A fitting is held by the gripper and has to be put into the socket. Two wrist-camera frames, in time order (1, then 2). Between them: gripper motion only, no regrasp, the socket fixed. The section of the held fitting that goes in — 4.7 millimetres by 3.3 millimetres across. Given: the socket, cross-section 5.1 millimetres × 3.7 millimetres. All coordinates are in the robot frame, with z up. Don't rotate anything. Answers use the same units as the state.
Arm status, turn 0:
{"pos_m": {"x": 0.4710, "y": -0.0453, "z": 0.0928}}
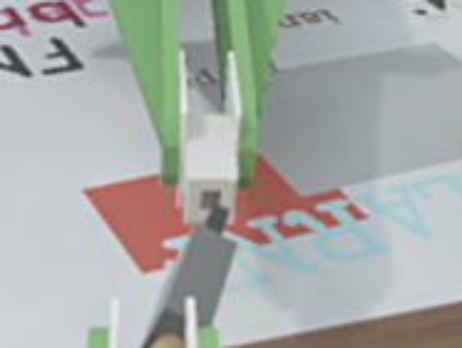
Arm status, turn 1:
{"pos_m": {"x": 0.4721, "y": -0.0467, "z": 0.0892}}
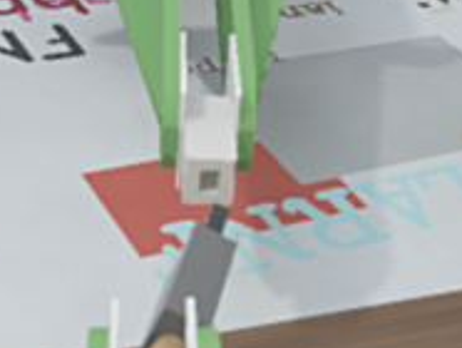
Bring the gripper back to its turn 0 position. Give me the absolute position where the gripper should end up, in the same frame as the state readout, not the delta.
{"x": 0.4710, "y": -0.0453, "z": 0.0928}
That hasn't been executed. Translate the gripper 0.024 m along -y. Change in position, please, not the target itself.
{"x": 0.0000, "y": -0.0240, "z": 0.0000}
